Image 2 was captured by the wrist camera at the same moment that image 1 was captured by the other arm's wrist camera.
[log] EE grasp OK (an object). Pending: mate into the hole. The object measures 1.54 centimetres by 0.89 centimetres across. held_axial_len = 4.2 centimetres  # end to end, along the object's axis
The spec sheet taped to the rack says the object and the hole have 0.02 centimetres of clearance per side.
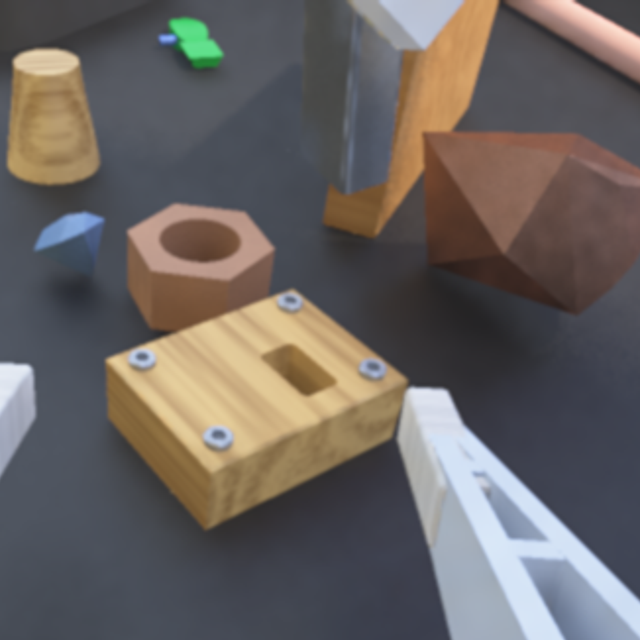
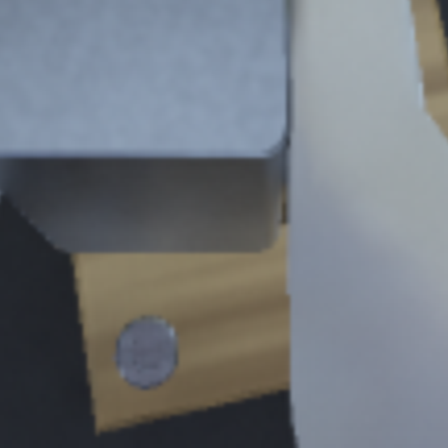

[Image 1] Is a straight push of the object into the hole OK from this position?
No. Tilt the object's rear end 6° right and 6° away from the camera, pivoting on its tip. Roll it 11° counterclockwise, as seen from its rear end. Shift the object 1 mm left and 4 mm away from the camera. Then slide it straight in.
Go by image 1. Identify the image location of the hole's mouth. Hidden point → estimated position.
(298, 369)
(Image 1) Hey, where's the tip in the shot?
(343, 166)
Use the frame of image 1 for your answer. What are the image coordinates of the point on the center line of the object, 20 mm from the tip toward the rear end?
(352, 42)
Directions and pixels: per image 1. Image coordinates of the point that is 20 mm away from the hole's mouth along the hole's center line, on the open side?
(313, 287)
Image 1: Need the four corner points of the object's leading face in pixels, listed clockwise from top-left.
(297, 152), (343, 138), (391, 181), (342, 197)
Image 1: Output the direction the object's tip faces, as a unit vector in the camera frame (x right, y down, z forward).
[0.09, 0.63, 0.77]
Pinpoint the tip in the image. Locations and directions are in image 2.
(166, 180)
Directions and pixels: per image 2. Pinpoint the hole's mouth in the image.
(219, 182)
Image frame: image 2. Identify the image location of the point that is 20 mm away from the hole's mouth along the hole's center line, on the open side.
(220, 187)
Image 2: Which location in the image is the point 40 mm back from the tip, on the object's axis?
(126, 62)
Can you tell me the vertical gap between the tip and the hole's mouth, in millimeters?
46 mm
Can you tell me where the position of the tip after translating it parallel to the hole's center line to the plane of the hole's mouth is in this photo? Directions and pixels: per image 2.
(179, 171)
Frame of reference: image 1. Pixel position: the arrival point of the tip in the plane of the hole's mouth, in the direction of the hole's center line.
(303, 381)
